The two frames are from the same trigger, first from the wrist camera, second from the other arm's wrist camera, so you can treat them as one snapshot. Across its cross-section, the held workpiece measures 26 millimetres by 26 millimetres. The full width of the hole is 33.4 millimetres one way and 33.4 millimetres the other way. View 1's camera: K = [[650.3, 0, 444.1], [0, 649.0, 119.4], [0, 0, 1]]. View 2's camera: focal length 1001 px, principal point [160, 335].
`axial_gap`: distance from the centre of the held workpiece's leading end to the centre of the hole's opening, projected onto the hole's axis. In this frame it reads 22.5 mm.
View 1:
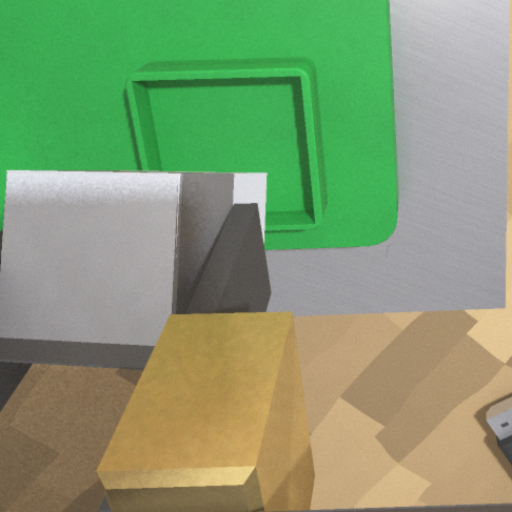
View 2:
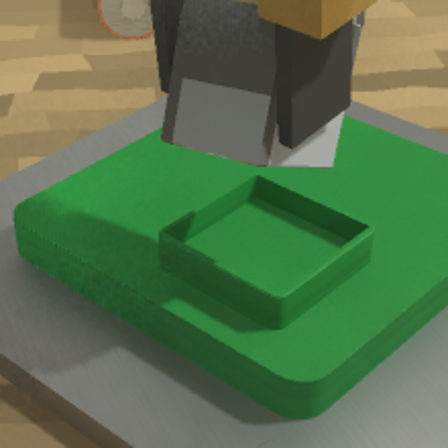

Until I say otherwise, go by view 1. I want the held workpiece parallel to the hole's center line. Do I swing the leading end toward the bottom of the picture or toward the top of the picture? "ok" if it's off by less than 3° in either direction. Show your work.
Leading end at [195, 244]
20 mm back along its center line: [128, 259]
If it were straight, that would be at [152, 313]
The difference has a component of 47.4 px toward the top of the picture
At about 5.79 px/mm, that's 47.4 / 5.79 = 8.2 mm
Its back end leans asin(8.2 / 20) = 24° that way, so its leading end points toward the bottom of the picture
So: Up
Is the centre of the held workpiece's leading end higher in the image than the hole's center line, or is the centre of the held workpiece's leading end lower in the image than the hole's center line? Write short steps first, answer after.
Leading end at [195, 244], hole at [227, 155]
Gap along the axis ≈ 22.5 mm
Pushed straight in, it lands at [230, 189]
Its miss has a component of 34.0 px toward the bottom of the picture
Scale that way ≈ 4.38 px/mm
Offset = 34.0 / 4.38 = 7.8 mm
So: Lower
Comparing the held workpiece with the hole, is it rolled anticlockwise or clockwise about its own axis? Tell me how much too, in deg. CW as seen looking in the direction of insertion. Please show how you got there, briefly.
Across its leading end, its midline runs from [192, 315] to [198, 174]
Matched to the hole, that would run from [193, 315] to [197, 174]
So it's rolled about 1° clockwise
So: Clockwise, 1°
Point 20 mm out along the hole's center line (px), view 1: [196, 199]
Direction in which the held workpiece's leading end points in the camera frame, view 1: [0.12, 0.08, 0.99]
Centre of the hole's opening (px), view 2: [266, 229]
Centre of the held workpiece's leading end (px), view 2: [246, 155]
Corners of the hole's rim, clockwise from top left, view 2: [163, 232], [257, 174], [370, 226], [278, 293]
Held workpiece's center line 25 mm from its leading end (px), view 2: [269, 32]
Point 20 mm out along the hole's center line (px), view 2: [271, 152]
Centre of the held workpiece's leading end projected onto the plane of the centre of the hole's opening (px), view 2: [243, 243]
